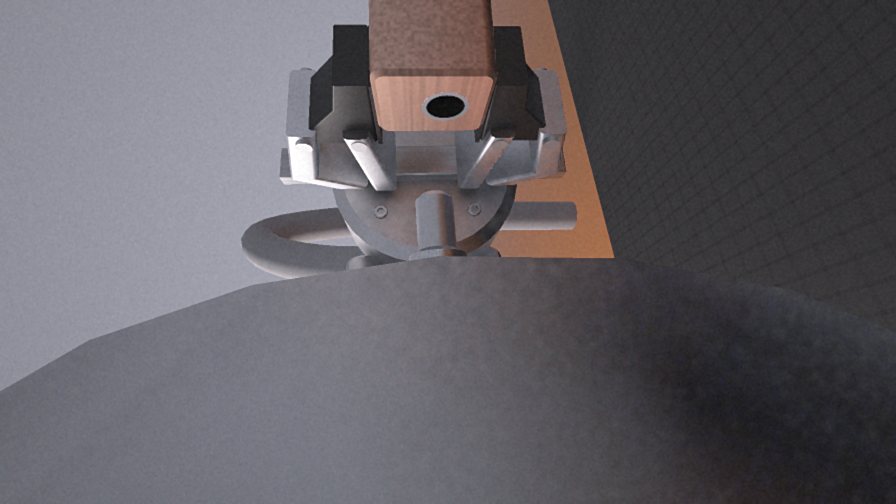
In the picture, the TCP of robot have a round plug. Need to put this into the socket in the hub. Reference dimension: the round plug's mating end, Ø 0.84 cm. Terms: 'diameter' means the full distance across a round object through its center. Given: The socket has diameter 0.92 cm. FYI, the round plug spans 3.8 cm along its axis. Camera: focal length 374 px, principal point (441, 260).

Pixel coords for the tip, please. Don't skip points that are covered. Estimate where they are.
(433, 195)
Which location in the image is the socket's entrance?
(445, 107)
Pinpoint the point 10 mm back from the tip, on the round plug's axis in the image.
(436, 238)
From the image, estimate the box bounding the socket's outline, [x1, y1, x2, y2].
[426, 95, 464, 117]
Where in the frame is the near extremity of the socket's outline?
(445, 95)
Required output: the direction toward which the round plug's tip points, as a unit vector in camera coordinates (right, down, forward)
[-0.07, -0.97, 0.23]
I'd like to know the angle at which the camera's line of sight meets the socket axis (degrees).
57
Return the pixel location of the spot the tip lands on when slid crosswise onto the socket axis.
(450, 195)
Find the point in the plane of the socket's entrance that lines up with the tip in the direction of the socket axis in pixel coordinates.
(429, 106)
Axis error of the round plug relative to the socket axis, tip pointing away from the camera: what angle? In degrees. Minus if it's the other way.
2
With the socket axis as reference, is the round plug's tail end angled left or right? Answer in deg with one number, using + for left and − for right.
-1
